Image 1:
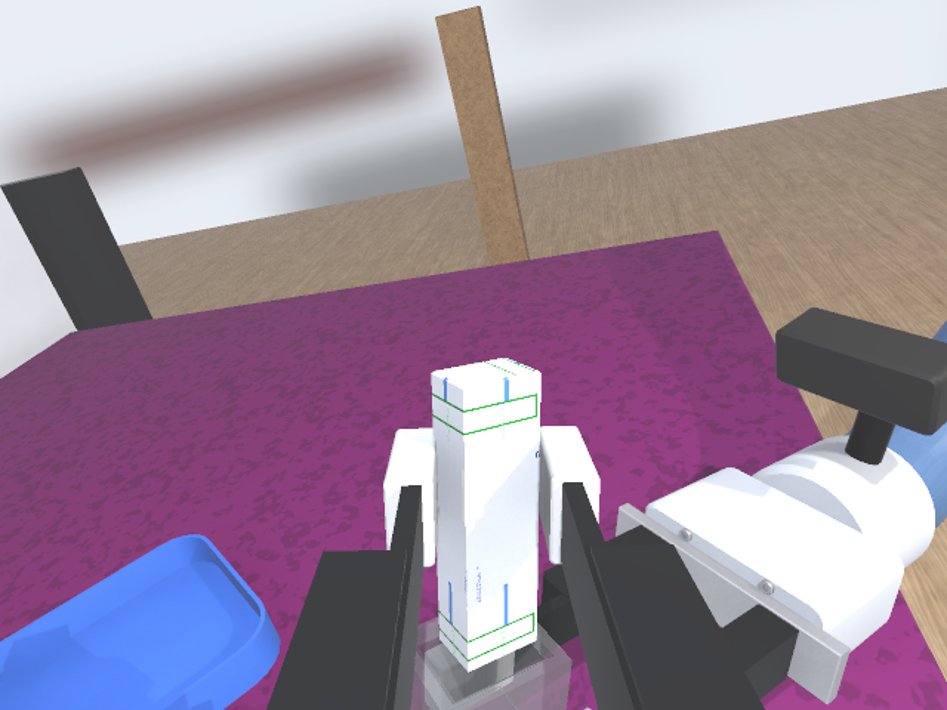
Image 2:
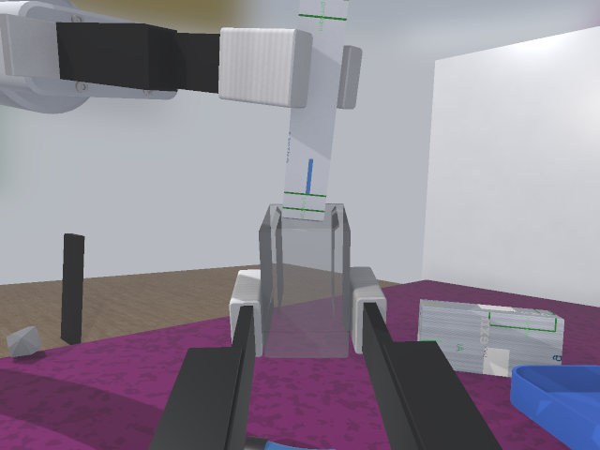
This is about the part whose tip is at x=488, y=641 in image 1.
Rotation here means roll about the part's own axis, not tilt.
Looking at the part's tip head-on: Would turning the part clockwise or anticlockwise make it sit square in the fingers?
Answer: Anticlockwise
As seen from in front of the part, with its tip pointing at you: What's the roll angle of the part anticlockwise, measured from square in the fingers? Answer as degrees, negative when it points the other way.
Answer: -31.3
